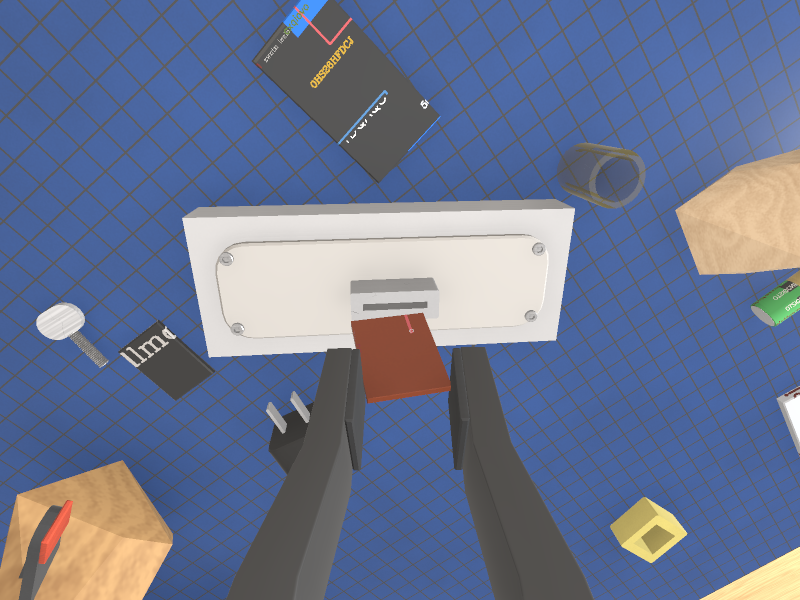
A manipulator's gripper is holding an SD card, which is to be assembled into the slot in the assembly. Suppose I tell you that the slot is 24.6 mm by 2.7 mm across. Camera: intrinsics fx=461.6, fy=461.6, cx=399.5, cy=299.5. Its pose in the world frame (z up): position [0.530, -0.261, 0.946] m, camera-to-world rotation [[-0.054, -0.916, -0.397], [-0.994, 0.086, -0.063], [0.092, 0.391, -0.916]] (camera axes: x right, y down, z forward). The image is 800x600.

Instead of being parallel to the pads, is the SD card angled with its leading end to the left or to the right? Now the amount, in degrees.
13 deg left

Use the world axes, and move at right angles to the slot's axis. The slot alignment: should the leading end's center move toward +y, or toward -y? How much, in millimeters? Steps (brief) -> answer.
Move to the right ≈ 3.6 mm, along [0.10, -0.99, 0.00]
Move further from the camera ≈ 6.7 mm, along [-0.99, -0.10, 0.00]
y: 3.6 × -0.99 + 6.7 × -0.1 = -4.2 mm
So: 4.2 mm -y

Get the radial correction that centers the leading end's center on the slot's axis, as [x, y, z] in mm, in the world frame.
[-6.3, -4.2, 0.0]

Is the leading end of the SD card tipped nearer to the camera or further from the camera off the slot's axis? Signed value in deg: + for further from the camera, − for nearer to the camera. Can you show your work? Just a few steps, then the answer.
Leading end at (387, 318)
30 mm back along its center line: (408, 389)
If it were straight, that would be at (394, 366)
The difference has a component of 27.8 px further from the camera
At about 3.11 px/mm, that's 27.8 / 3.11 = 8.9 mm
Its tail end leans asin(8.9 / 30) = 17° that way, so its leading end points nearer to the camera
So: -17

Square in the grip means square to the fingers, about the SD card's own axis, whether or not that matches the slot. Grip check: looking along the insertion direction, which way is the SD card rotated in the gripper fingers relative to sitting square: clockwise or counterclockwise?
Clockwise

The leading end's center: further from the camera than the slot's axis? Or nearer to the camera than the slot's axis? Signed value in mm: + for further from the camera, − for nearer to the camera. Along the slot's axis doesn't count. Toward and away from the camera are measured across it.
-6.7

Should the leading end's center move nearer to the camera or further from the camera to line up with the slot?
Further

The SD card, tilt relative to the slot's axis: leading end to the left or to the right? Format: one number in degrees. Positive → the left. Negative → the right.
5

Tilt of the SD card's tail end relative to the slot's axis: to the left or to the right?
Right

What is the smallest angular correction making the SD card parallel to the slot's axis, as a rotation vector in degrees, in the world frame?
[-7, 17, 0]

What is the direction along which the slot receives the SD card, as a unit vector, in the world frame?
[0.00, 0.00, -1.00]

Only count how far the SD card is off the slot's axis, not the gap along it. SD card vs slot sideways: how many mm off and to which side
3.6 mm, left

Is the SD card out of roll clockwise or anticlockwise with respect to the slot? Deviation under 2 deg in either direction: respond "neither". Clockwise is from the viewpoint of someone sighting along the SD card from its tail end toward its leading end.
neither

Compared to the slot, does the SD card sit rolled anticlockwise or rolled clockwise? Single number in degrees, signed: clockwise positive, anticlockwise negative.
0

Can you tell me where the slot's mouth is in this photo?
(395, 306)

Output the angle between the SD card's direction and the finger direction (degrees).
13

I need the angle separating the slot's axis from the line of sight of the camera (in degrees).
24

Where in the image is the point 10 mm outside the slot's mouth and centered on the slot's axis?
(397, 317)

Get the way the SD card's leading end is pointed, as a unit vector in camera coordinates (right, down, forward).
[-0.22, -0.63, 0.75]

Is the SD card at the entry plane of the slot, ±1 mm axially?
No

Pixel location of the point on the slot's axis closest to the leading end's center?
(401, 334)

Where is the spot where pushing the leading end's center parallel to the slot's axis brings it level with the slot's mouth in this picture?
(383, 291)

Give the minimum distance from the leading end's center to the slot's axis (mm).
7.6
